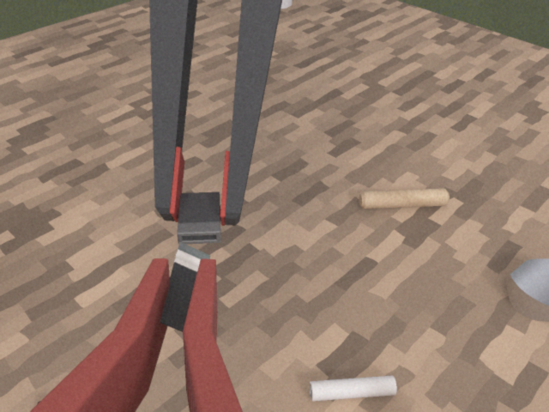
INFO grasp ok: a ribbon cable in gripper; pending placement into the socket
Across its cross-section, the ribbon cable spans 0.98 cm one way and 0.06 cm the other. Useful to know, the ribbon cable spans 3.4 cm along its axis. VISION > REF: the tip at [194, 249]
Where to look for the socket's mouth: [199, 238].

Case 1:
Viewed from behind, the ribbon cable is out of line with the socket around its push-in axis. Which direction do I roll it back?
Counterclockwise
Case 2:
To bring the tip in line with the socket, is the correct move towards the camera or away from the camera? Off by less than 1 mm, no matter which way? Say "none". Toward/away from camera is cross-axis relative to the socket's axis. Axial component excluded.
away
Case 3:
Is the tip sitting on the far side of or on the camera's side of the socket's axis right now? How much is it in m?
camera's side, 0.011 m
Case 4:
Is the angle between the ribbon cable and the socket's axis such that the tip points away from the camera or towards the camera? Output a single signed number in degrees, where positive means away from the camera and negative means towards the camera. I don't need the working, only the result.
+6
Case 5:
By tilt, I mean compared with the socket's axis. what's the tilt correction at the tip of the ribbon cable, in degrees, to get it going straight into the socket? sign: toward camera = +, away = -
+6°
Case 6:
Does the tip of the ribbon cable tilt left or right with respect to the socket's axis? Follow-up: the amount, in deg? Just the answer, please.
right, 6°
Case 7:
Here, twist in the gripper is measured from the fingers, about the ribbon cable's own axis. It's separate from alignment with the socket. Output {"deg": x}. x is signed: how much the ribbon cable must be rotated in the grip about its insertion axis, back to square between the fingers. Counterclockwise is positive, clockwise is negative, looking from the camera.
{"deg": 29}
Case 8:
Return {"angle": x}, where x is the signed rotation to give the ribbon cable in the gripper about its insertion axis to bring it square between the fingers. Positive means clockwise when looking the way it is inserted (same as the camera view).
{"angle": -29}
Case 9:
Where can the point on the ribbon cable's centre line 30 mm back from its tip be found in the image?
[179, 317]
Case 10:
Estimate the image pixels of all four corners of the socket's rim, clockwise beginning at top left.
[181, 236], [215, 235], [216, 240], [182, 241]
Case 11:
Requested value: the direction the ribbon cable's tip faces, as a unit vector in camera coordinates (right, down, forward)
[0.00, -0.49, 0.87]
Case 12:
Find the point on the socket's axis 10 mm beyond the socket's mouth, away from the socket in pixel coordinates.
[198, 258]
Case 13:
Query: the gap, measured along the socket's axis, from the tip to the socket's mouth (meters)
0.019 m
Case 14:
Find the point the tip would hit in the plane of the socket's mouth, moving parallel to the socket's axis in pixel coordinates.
[196, 210]
